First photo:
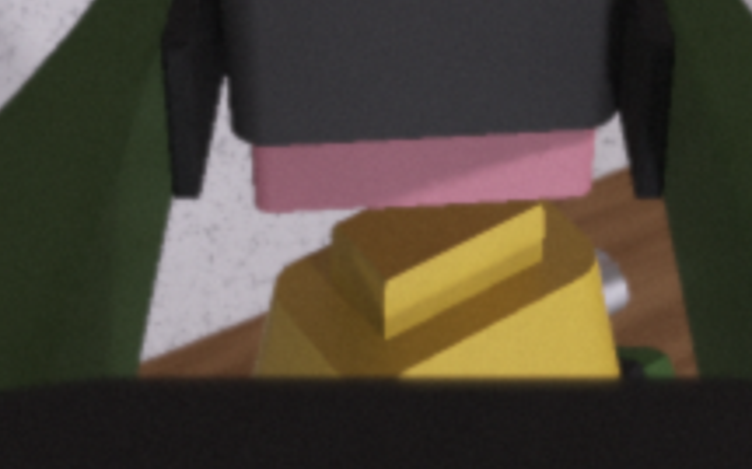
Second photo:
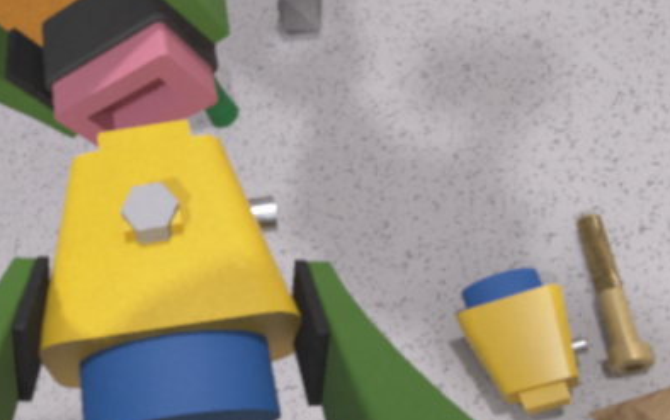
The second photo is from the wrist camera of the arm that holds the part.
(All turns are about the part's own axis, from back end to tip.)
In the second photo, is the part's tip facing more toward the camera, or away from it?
away
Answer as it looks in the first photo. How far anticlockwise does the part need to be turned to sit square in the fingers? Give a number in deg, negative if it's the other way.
+6
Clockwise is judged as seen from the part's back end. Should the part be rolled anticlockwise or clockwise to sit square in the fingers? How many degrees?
clockwise, 6°
